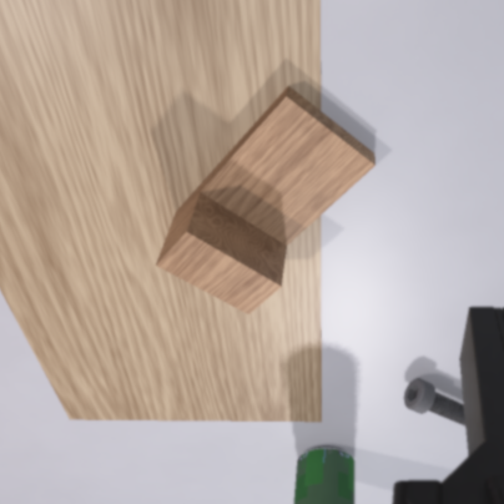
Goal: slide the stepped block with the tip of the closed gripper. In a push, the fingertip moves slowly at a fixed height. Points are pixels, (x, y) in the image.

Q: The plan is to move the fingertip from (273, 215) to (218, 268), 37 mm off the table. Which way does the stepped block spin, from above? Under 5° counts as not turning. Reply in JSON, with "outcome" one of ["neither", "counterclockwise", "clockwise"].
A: {"outcome": "neither"}
